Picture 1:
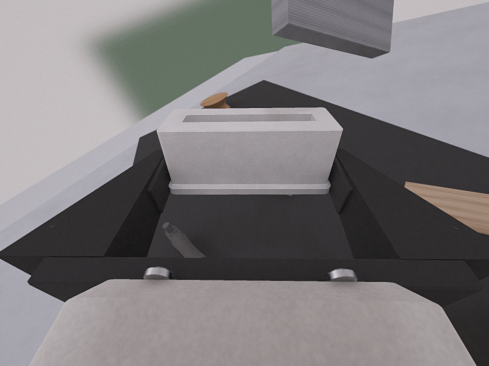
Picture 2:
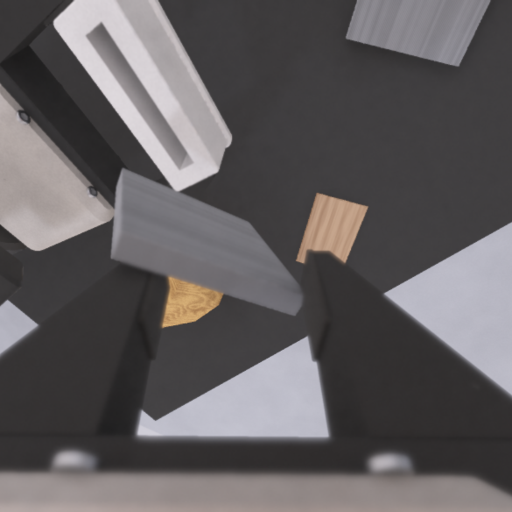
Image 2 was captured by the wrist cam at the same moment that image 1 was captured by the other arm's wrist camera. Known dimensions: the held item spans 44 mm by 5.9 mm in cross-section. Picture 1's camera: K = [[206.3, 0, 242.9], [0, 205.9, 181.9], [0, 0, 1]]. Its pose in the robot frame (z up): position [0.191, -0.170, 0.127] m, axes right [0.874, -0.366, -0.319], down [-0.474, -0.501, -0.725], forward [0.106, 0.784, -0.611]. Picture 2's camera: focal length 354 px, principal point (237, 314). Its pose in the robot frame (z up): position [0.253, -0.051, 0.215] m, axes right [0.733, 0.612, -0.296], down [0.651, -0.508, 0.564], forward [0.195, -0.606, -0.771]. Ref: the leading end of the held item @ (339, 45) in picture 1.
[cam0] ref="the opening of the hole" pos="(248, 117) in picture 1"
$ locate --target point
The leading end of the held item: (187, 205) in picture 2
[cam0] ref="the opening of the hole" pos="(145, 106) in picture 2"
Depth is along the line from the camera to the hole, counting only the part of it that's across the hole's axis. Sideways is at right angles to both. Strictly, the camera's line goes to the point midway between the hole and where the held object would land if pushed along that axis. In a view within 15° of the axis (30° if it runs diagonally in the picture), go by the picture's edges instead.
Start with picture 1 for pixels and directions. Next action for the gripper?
Swing the held item's back end 8° to the right and 26° nearer to the camera, pivoting on its leading end. Twist it 32° clockwise, as seen from its back end. Move the held item 25.3 mm to the left and 7.5 mm nearer to the camera. Then guide it straight in.
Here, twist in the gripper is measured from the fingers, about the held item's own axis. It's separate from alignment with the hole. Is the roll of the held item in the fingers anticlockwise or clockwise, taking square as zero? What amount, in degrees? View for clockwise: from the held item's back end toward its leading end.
clockwise, 26°
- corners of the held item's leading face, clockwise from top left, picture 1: (272, 35), (288, 23), (390, 52), (371, 59)
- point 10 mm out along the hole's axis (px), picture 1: (248, 86)
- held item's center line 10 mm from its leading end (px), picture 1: (340, 5)
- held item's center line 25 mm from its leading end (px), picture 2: (200, 234)
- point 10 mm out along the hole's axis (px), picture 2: (136, 120)
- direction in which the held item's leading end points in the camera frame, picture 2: [-0.25, -0.55, 0.79]
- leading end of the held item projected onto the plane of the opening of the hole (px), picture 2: (199, 173)
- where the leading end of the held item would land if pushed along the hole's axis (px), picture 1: (323, 114)
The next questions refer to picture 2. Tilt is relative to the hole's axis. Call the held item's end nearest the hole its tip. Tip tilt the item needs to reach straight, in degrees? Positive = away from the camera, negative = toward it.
-25°
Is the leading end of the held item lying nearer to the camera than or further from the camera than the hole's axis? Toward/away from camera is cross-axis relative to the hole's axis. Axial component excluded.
further
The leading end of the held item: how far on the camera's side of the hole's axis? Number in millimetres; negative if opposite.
-9.8
